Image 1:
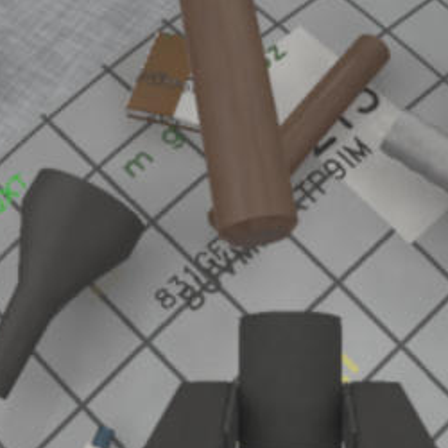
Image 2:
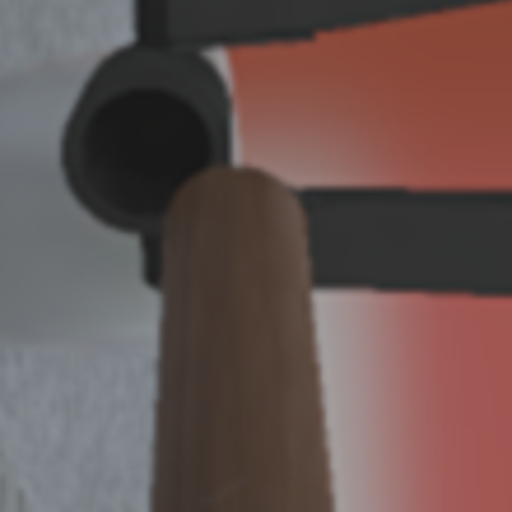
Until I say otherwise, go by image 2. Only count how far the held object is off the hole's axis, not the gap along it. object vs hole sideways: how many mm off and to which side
9.3 mm, right
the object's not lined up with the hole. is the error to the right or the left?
to the right
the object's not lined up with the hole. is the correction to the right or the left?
to the left
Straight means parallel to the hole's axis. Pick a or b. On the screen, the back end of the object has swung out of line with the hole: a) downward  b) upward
a
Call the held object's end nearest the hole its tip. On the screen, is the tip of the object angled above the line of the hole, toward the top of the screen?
Yes
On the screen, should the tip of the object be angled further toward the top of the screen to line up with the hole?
No
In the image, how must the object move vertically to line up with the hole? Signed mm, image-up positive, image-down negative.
+4.9 mm
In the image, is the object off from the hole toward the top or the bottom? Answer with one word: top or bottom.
bottom
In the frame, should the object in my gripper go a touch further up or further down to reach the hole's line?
up
